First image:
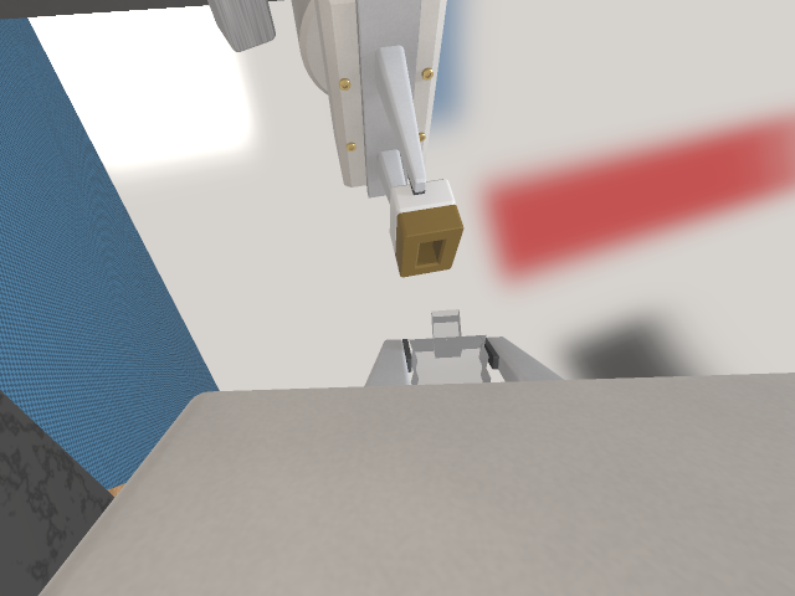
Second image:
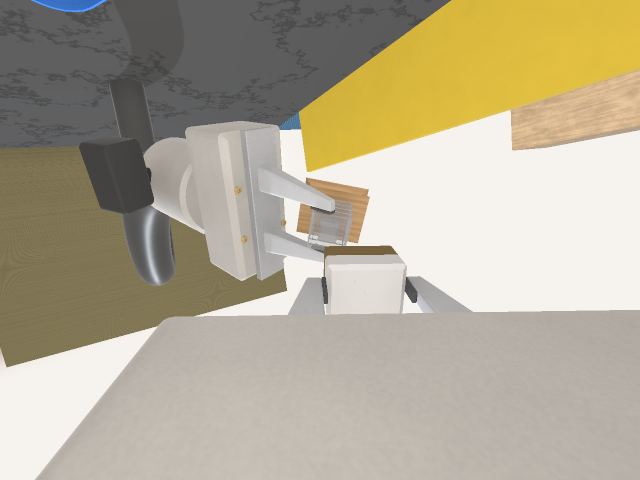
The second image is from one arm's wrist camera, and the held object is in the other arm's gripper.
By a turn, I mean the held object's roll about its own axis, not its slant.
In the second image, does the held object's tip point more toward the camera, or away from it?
toward
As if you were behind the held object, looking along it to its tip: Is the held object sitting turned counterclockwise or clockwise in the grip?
counterclockwise
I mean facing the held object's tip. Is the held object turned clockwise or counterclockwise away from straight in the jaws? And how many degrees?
10 degrees clockwise
